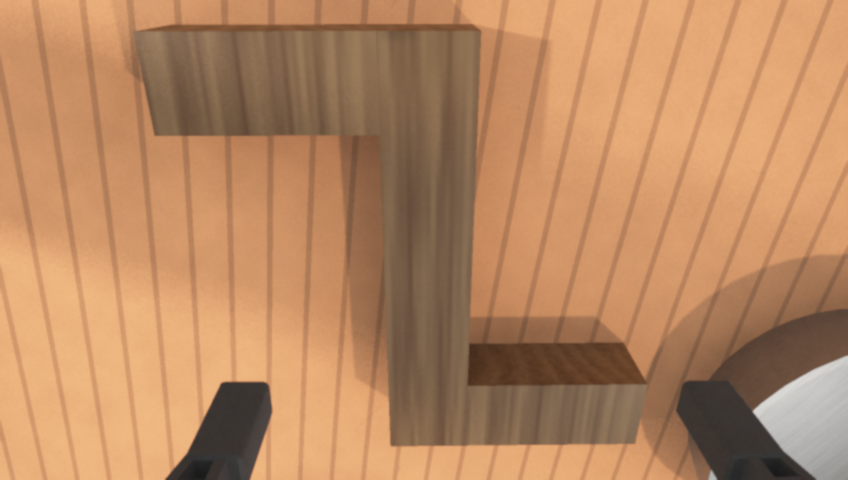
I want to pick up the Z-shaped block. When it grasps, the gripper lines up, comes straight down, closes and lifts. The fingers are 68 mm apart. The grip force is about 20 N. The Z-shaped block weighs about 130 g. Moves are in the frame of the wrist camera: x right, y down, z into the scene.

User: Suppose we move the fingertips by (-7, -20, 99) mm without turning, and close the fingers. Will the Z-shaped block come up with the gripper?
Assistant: Yes.

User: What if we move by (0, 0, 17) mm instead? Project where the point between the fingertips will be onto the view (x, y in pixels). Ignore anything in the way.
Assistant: (467, 372)
